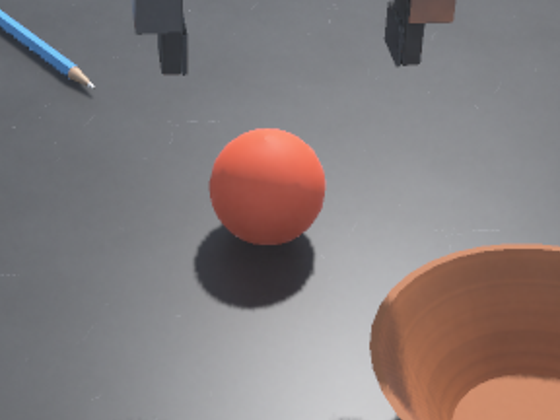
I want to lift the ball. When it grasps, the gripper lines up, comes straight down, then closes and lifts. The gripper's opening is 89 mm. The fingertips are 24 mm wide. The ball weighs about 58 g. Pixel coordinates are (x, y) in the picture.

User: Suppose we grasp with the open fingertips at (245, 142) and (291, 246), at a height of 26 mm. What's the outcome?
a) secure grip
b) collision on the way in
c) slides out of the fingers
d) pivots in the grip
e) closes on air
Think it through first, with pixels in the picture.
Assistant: Way in: clear.
The fingers overlap it by 31 mm from their tips.
Width at the pads: 56 mm
Once gripped, the pads press on it head-on.
Weight: about 58 g
Center of mass: (267, 186), 1 mm horizontally from the middle of where it's gripped
The pads can hold that.
Answer: a
